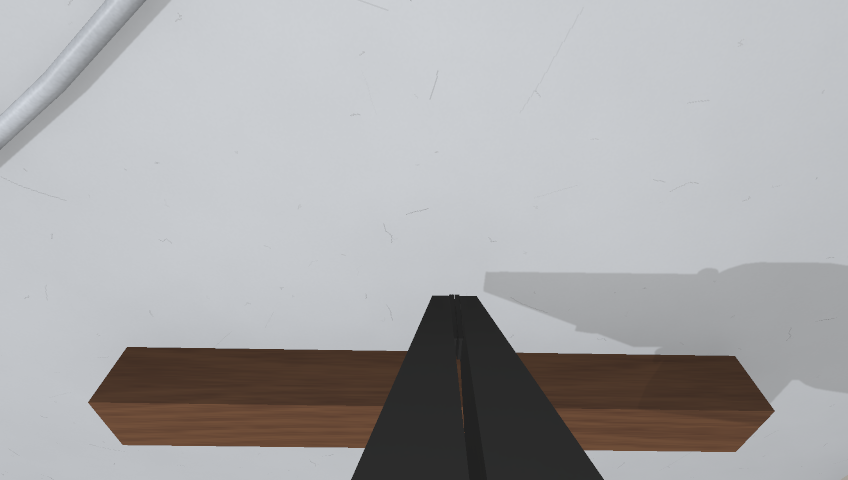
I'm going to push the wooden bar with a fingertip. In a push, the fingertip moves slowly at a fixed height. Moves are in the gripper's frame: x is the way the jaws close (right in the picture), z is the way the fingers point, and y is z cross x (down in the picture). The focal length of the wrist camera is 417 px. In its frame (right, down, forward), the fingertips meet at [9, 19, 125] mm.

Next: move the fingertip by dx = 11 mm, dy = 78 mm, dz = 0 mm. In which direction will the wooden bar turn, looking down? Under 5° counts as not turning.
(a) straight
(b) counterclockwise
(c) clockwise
c
